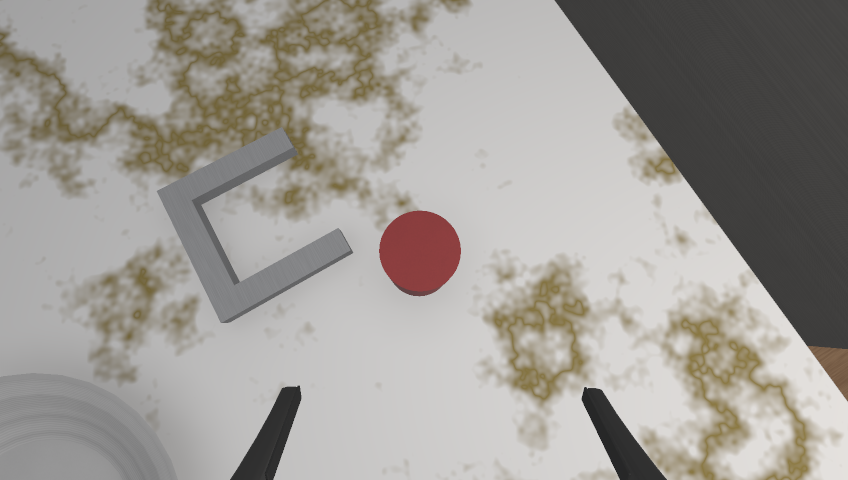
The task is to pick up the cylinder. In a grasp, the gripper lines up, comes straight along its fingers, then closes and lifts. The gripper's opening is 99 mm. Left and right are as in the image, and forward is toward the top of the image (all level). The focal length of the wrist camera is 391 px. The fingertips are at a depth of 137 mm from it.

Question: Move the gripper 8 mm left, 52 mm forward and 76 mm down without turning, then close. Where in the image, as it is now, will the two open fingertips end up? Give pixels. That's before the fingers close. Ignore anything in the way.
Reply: (330, 268) and (505, 269)

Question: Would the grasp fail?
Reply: No

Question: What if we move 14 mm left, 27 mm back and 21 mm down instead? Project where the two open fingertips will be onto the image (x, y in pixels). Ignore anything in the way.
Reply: (277, 454) and (530, 454)

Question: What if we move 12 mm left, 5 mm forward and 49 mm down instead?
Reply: (306, 360) and (515, 362)

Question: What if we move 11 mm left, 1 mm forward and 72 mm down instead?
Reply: (319, 362) and (505, 363)

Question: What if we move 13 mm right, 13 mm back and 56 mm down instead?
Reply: (358, 397) and (561, 398)

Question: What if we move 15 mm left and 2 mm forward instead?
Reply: (257, 386) and (539, 387)

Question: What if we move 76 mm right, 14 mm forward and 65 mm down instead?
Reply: (485, 338) and (672, 339)

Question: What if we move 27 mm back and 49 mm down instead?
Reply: (328, 433) and (542, 434)

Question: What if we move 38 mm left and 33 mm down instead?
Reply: (232, 376) and (463, 378)
